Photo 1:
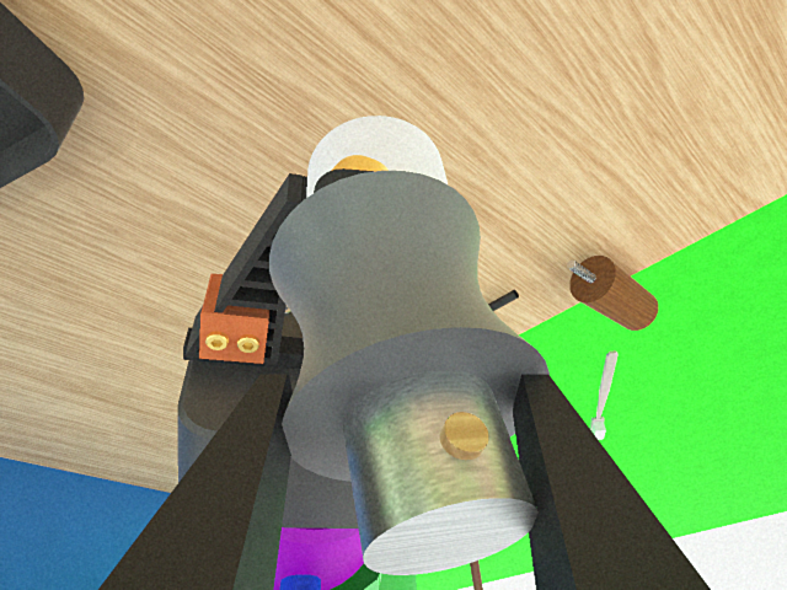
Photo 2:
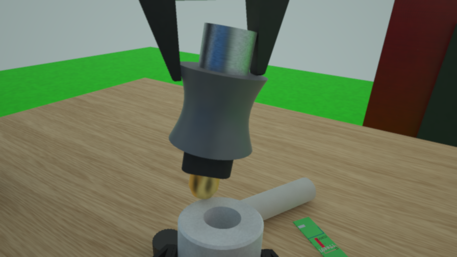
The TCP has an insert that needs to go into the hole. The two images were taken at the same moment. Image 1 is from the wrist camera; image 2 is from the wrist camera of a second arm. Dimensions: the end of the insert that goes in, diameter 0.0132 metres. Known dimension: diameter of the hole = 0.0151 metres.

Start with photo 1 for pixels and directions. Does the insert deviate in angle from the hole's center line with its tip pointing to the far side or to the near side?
near side

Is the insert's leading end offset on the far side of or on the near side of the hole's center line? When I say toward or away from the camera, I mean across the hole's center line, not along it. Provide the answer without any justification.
near side

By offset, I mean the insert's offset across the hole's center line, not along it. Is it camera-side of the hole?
Yes.

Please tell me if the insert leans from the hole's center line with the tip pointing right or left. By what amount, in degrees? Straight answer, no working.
7 degrees left

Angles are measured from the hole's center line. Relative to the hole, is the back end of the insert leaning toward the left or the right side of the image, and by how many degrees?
Toward the right side, 7 degrees
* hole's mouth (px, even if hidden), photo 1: [384, 235]
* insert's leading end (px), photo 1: [355, 175]
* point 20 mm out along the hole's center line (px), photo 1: [391, 300]
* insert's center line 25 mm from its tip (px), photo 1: [378, 262]
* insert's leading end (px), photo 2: [202, 193]
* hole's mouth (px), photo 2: [222, 217]
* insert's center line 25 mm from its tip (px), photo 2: [211, 141]
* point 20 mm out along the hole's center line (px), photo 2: [224, 171]
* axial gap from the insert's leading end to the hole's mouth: 1.6 mm
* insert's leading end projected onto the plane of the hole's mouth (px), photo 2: [202, 196]
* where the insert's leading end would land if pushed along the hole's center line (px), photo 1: [355, 171]
